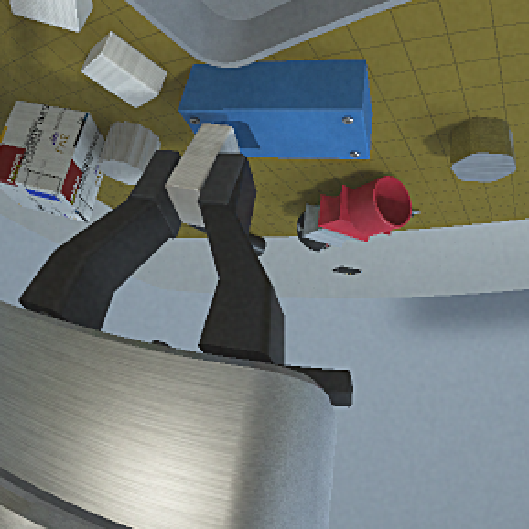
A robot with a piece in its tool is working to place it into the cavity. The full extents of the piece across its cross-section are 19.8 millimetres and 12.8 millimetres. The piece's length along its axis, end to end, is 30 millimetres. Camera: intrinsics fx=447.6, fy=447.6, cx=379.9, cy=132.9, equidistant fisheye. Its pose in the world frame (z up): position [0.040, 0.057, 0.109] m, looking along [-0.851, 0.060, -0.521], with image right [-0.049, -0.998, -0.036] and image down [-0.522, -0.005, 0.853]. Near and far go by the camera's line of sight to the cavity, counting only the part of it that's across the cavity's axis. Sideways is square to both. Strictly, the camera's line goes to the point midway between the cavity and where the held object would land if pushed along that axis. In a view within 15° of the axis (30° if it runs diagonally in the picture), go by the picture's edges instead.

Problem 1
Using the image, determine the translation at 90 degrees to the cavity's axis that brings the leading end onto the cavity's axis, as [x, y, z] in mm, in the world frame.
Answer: [-10.3, 0.1, 0.0]
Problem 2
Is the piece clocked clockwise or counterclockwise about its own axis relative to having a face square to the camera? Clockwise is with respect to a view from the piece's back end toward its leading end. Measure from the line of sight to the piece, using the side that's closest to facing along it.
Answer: Counterclockwise
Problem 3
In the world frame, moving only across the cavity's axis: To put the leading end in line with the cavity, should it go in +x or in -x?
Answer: -x
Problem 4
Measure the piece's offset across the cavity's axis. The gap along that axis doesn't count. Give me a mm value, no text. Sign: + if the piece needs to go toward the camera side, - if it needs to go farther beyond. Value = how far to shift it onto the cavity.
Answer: -9.3
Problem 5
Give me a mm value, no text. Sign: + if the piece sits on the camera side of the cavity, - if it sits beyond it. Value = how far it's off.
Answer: 9.3
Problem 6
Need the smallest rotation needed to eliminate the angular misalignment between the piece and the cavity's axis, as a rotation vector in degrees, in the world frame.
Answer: [5, -18, 0]
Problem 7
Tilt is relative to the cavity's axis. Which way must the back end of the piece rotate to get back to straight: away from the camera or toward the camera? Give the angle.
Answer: Away from the camera, 14.1°
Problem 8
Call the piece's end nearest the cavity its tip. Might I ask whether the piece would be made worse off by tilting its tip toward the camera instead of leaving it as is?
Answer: No
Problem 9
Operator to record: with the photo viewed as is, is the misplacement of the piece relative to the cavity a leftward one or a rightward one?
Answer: Leftward
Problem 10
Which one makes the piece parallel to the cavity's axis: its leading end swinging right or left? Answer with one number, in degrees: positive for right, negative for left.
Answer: -12.1
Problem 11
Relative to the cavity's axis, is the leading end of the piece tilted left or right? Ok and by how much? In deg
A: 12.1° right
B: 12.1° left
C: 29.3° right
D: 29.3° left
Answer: A
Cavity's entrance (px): [236, 136]
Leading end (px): [223, 145]
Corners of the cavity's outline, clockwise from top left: [211, 122], [245, 122], [260, 149], [229, 149]
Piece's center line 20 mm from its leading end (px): [201, 184]
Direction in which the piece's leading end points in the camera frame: [0.13, -0.65, 0.75]
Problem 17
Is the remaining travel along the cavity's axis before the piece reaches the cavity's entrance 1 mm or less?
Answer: No
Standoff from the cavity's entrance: 9.9 mm
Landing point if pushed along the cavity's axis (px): [228, 122]
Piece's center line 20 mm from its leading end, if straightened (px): [211, 194]
